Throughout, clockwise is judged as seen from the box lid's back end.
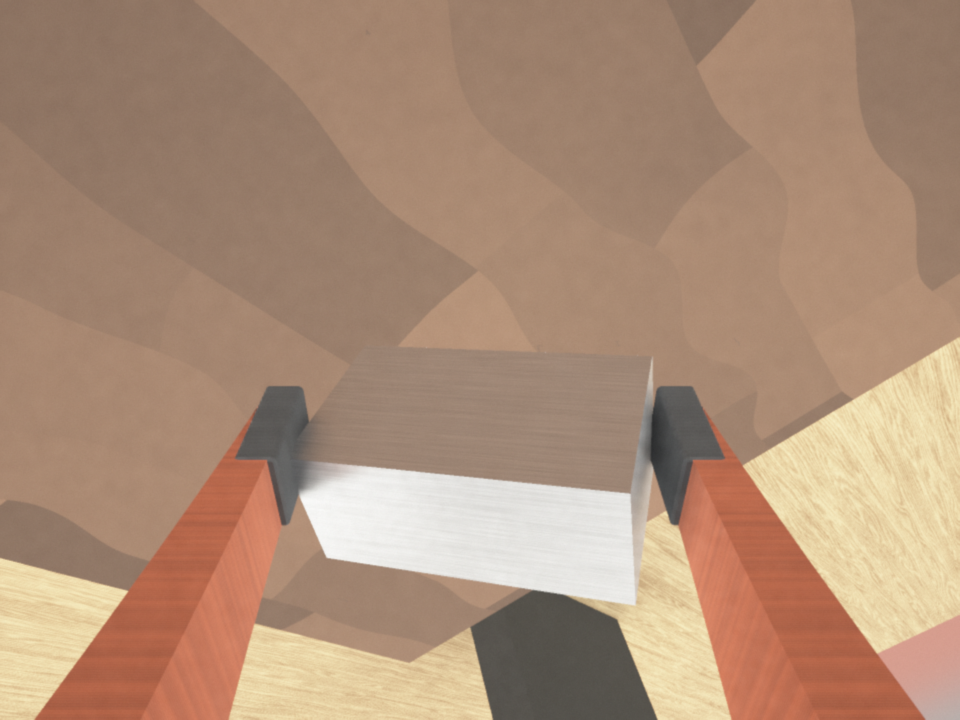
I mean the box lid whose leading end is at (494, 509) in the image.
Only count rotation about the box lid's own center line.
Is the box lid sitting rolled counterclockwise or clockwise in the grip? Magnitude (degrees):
clockwise, 17°

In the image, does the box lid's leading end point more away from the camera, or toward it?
away
